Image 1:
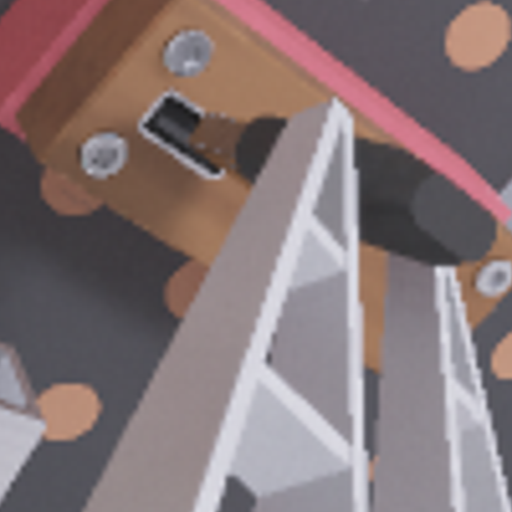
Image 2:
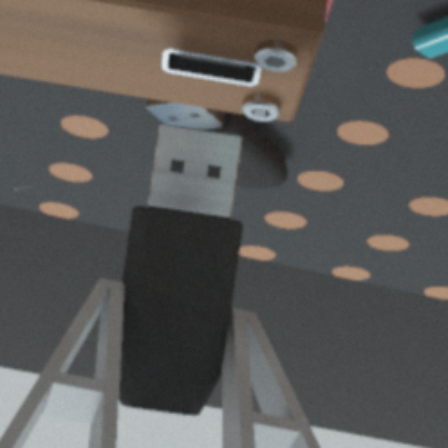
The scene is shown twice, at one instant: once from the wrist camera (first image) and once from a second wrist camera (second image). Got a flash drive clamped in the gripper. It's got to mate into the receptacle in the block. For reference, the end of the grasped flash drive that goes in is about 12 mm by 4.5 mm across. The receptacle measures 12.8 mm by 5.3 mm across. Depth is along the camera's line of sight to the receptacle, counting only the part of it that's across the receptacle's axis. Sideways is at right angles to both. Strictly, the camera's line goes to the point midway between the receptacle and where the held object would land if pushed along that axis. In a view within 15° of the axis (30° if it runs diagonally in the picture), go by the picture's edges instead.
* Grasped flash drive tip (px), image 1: (231, 153)
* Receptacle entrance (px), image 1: (192, 136)
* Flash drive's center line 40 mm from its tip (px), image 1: (450, 217)
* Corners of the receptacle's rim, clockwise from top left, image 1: (169, 93), (243, 145), (215, 177), (141, 126)
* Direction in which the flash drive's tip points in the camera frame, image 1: [-0.62, -0.15, 0.77]
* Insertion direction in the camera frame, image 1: [-0.42, -0.46, 0.78]
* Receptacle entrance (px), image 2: (211, 67)
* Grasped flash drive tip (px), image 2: (200, 130)
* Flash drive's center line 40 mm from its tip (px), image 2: (160, 403)
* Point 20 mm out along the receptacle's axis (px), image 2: (191, 194)
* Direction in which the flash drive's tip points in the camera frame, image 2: [0.14, -0.99, -0.05]
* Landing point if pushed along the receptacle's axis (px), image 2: (209, 76)
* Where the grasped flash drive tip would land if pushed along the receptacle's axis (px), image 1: (207, 120)
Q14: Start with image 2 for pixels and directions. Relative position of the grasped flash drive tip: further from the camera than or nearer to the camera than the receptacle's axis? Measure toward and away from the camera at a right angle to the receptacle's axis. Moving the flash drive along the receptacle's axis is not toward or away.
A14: Further
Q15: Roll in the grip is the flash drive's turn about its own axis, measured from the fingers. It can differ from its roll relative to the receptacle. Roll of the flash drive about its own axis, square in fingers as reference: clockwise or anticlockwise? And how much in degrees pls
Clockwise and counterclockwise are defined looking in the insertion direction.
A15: Anticlockwise, 9°
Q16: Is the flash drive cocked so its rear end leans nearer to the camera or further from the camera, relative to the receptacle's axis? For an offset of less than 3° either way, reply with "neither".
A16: Further
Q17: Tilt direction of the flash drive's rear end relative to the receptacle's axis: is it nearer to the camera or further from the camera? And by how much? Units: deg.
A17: Further, 21°
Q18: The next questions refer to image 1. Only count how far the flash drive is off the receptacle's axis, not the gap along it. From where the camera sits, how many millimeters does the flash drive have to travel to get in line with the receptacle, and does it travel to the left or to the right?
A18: 2 mm, to the left
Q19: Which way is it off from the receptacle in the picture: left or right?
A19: Right
